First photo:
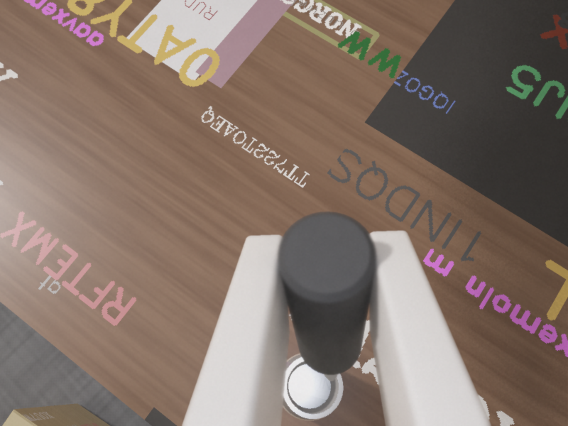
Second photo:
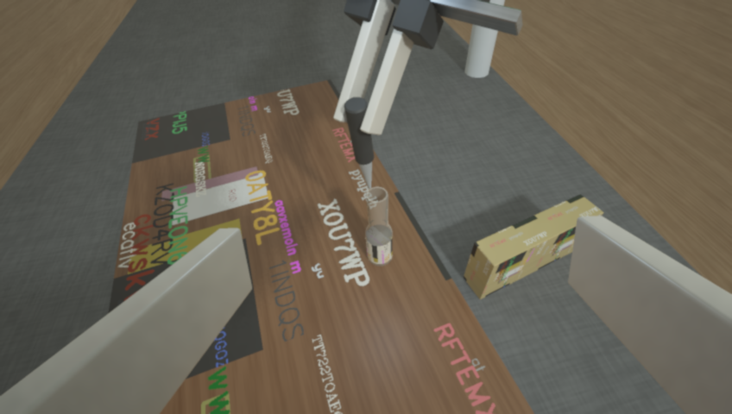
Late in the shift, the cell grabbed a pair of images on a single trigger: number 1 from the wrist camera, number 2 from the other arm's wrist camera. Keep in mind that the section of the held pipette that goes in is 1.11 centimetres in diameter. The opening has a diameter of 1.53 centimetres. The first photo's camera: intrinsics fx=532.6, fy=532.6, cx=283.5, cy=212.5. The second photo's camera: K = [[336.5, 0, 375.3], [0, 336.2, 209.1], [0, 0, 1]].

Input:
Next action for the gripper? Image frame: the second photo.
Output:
Swing the held pipette's rear end 3.1 deg to the right and 10.5 deg further from the camera, pivoting on its tip. Shift the held pipette 5.5 mm to the right. Then slide it straight in.
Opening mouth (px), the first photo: (312, 386)
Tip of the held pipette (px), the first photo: (331, 377)
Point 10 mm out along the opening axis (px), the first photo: (313, 386)
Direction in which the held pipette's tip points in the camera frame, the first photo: [0.09, 0.47, 0.88]
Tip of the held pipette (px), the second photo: (369, 187)
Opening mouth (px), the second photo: (376, 194)
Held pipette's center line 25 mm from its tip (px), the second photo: (366, 168)
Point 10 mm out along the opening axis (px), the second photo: (376, 185)
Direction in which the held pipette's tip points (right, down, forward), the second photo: [0.08, 0.51, 0.86]
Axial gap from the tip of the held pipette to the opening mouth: 7.5 mm
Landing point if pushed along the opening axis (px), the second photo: (370, 194)
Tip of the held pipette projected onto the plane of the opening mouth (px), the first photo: (329, 377)
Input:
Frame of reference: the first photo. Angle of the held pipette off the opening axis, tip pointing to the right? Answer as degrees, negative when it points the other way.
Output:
3.7
